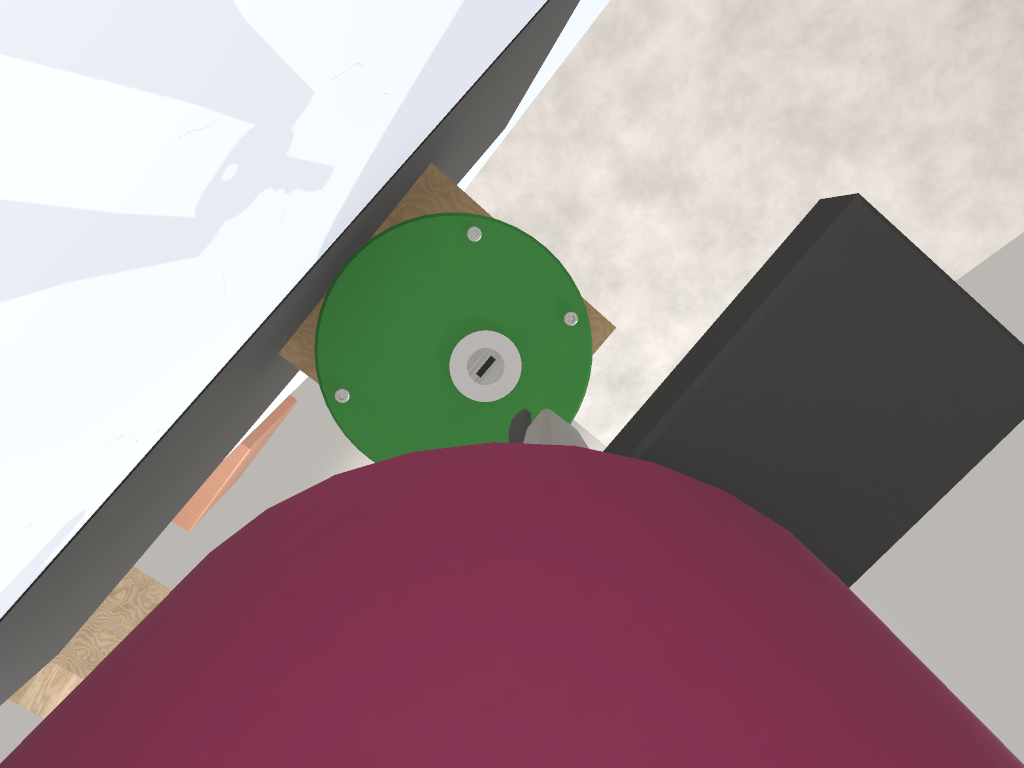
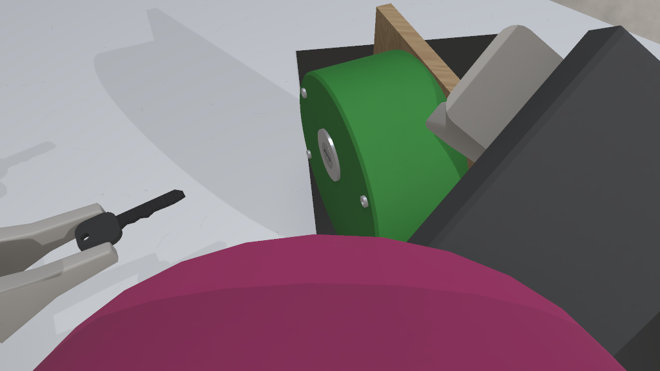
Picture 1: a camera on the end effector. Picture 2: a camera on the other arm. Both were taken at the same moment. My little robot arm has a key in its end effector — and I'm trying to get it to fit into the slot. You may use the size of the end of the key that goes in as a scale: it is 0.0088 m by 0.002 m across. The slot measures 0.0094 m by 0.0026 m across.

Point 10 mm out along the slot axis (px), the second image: [309, 161]
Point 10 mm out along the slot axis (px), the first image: [487, 370]
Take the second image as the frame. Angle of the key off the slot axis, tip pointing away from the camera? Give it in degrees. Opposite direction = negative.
5
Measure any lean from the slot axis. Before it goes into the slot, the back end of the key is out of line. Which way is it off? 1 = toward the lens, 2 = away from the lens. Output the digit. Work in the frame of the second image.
1
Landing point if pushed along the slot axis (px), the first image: [493, 372]
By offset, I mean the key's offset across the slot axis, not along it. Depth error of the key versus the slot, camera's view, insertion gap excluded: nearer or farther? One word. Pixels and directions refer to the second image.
nearer
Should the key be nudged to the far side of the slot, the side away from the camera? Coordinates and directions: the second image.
Yes
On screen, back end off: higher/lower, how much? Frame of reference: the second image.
Lower, 8°
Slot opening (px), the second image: [327, 155]
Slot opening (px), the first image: [485, 366]
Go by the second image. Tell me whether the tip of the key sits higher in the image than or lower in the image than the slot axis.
Higher
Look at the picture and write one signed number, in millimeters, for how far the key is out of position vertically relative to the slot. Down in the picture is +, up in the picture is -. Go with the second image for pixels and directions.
-3 mm
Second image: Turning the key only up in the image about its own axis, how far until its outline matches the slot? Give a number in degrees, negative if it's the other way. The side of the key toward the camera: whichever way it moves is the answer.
-3
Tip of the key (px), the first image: [517, 419]
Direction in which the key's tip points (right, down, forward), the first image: [0.01, -0.29, 0.96]
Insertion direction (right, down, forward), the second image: [0.93, -0.30, 0.22]
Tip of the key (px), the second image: [184, 193]
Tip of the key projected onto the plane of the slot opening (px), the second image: [327, 150]
